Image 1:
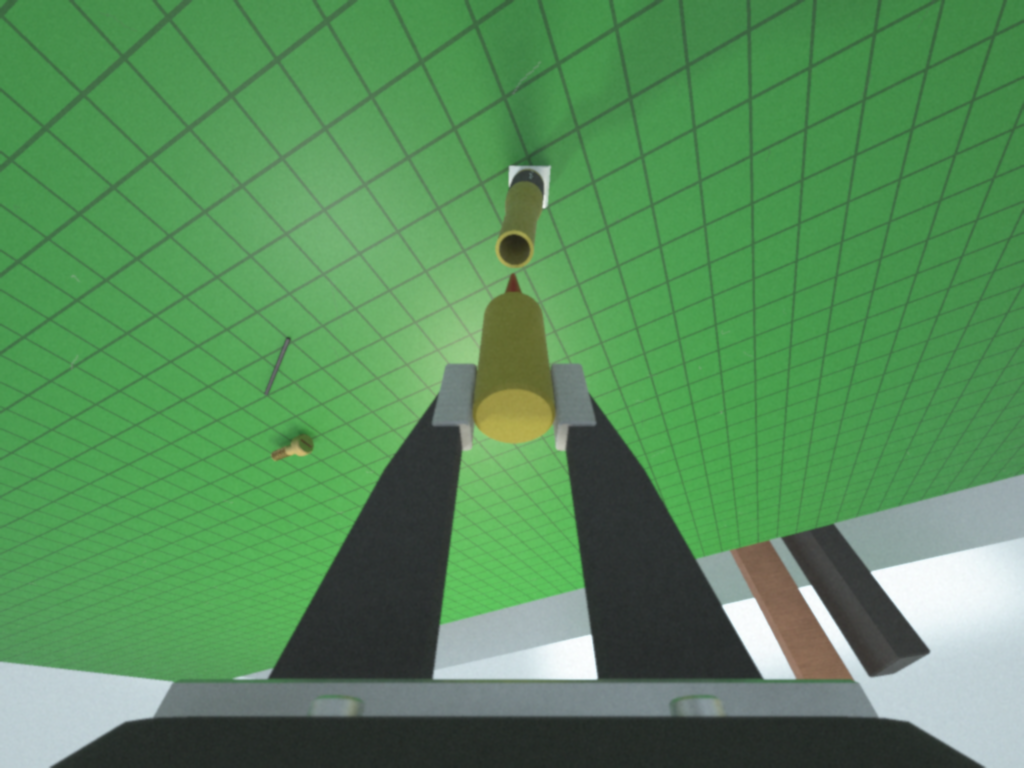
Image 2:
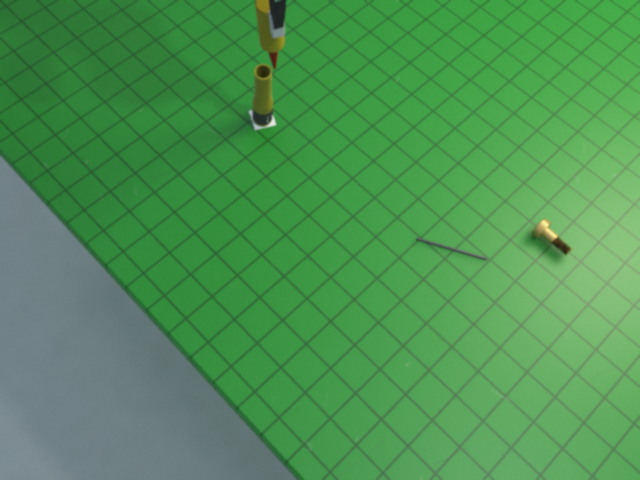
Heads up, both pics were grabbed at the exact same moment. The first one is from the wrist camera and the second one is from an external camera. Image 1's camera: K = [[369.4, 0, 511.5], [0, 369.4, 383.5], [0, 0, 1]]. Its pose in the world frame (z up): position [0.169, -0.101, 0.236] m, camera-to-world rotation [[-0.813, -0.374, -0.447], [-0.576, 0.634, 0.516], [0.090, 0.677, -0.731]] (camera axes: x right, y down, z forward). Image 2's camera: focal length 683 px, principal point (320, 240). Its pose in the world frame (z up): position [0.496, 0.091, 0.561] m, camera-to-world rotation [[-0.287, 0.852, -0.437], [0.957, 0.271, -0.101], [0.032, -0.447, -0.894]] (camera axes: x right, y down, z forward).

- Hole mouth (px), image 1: (514, 250)
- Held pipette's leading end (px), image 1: (513, 275)
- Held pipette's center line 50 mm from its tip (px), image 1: (513, 339)
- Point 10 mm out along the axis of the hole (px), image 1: (512, 260)
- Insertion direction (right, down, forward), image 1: [0.09, -0.67, 0.73]
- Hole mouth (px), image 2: (263, 71)
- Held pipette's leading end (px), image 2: (274, 68)
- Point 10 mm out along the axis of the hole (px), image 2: (263, 65)
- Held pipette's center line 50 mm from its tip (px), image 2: (271, 32)
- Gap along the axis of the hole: 1.4 mm
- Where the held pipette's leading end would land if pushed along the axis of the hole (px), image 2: (274, 69)
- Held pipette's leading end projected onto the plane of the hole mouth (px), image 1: (513, 274)
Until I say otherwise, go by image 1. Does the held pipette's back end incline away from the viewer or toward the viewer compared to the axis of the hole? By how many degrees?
Toward, 4°
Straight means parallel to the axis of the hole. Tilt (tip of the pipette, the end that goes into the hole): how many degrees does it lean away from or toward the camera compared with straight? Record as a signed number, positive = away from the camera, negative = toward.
4°
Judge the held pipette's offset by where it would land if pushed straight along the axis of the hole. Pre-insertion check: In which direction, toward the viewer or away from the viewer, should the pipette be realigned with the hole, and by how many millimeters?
Toward the viewer, 10.3 mm
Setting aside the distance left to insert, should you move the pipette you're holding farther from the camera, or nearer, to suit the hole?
Nearer
